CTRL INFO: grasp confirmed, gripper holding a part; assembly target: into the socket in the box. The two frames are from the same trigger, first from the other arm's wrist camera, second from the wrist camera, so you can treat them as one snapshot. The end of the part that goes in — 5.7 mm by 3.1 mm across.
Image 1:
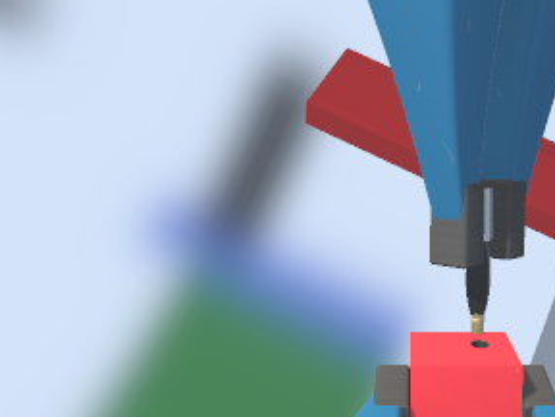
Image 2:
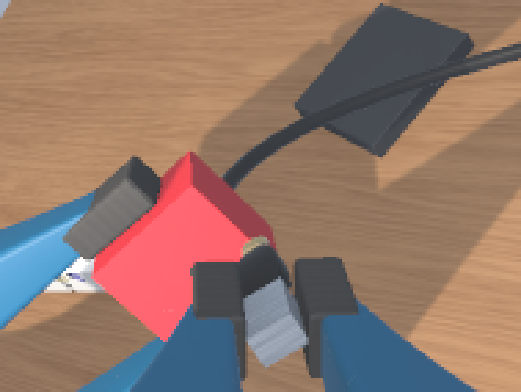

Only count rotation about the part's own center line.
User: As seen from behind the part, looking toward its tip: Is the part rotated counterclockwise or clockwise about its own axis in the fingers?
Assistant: Counterclockwise
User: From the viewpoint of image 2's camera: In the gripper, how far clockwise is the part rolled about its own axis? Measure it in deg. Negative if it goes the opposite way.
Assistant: -31
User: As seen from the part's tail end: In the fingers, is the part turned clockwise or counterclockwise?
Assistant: Counterclockwise
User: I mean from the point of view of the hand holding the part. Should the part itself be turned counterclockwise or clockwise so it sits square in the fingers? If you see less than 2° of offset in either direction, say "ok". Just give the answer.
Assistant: Clockwise
